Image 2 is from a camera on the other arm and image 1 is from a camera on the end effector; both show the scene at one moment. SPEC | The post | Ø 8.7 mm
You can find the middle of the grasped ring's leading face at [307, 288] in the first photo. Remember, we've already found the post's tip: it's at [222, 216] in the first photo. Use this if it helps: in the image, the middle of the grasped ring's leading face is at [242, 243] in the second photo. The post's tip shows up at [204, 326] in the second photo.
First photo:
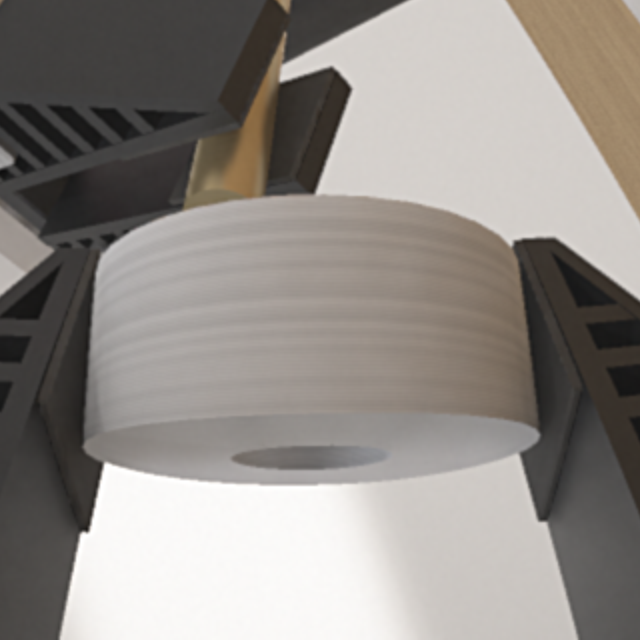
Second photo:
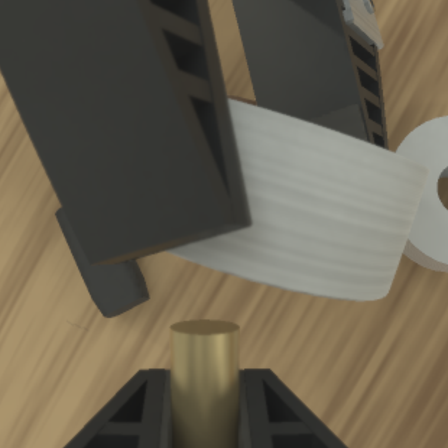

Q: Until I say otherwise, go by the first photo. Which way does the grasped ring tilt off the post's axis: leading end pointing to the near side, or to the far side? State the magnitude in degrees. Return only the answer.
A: near side, 16°
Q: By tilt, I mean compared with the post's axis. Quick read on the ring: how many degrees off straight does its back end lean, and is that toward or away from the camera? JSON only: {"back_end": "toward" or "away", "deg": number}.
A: {"back_end": "away", "deg": 16}
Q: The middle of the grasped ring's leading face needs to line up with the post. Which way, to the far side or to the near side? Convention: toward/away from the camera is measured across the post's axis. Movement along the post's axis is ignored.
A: far side
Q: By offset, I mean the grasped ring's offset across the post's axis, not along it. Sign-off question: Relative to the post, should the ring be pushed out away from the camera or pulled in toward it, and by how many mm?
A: Out away from the camera, 1.9 mm
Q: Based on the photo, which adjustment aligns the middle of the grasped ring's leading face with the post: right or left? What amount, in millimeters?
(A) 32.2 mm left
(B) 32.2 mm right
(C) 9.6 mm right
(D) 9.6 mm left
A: D
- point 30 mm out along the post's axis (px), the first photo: [181, 471]
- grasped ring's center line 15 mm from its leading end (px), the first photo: [311, 437]
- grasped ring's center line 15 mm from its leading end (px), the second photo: [275, 136]
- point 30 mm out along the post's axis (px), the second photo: [205, 82]
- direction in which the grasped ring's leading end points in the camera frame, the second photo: [-0.29, 0.94, 0.20]
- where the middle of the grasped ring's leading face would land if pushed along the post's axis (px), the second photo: [242, 313]
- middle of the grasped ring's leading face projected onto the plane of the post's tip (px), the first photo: [312, 216]
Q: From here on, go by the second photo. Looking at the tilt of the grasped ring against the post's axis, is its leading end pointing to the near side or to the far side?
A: far side
